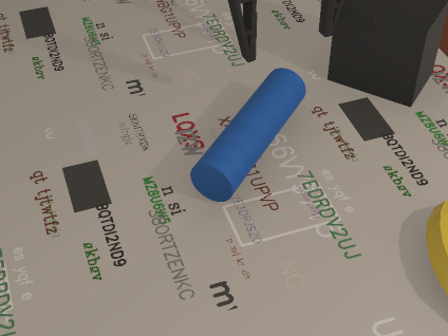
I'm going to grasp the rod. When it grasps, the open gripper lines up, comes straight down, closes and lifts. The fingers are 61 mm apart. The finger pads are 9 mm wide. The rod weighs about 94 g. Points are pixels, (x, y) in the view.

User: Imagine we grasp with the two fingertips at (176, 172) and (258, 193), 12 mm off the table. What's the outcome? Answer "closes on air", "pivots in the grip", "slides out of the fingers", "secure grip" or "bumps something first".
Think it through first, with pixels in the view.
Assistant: Way in: clear.
The fingers overlap it by 21 mm from their tips.
Width at the pads: 33 mm
Once gripped, the pads press on it head-on.
Weight: about 94 g
Center of mass: (251, 131), 57 mm horizontally from the middle of where it's gripped
The pads can hold that.
Answer: secure grip
